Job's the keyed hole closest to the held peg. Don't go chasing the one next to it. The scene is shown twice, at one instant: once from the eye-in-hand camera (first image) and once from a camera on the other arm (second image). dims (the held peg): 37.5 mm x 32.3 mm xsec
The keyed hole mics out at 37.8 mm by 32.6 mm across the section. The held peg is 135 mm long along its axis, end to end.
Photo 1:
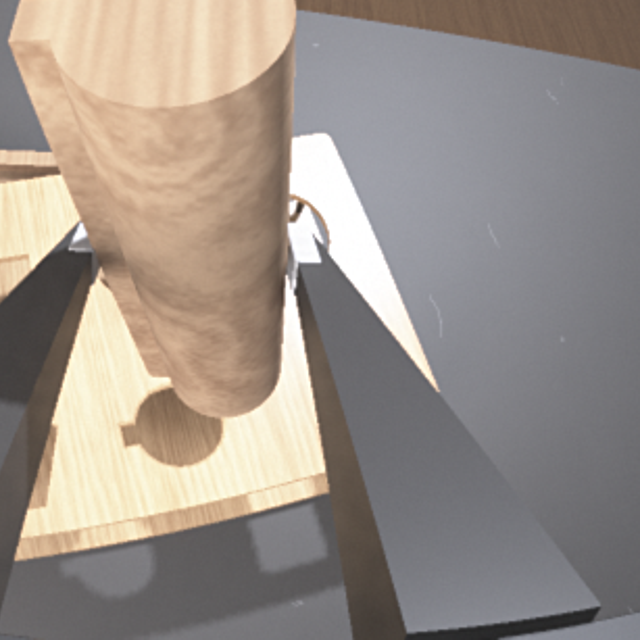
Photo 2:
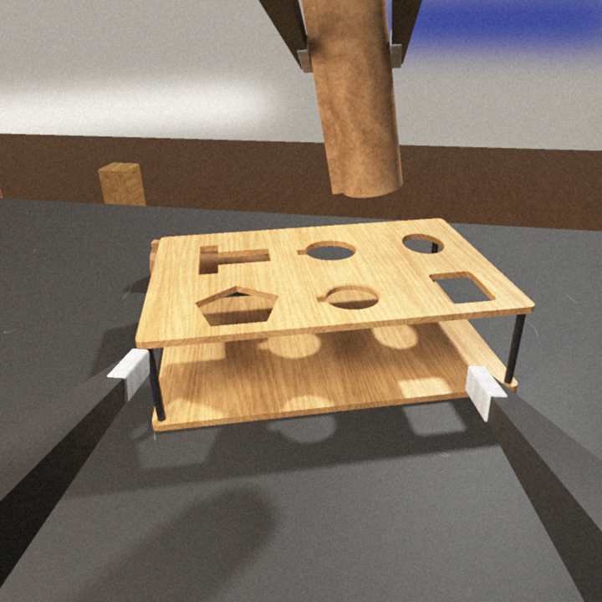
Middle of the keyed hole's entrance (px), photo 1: [179, 423]
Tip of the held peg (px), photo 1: [224, 364]
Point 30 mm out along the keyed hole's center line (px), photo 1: [184, 398]
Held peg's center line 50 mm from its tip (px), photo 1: [213, 291]
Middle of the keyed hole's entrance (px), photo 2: [352, 295]
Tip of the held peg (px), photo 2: [372, 186]
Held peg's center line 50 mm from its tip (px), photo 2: [360, 89]
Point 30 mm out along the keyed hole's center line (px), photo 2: [353, 250]
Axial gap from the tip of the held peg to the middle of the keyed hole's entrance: 68.2 mm
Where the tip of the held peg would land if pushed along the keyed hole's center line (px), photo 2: [367, 298]
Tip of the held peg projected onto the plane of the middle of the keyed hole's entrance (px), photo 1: [204, 429]

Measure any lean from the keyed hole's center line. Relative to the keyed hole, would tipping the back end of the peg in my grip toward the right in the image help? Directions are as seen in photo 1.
Yes

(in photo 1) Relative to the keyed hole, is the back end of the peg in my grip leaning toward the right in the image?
No

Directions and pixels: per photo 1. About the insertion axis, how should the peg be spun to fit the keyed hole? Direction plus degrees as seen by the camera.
CCW 17°

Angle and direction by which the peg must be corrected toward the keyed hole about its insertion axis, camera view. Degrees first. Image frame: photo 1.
17° counterclockwise

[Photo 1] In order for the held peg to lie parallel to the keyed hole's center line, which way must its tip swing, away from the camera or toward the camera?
Toward

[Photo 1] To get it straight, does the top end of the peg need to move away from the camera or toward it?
Away

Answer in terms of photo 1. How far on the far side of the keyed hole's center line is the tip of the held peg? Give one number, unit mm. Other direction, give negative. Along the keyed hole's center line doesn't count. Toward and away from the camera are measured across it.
0.0

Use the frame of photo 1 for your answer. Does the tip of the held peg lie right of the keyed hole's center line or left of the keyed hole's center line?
Right

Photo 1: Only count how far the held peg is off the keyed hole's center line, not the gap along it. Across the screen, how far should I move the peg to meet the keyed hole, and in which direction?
9.6 mm to the left
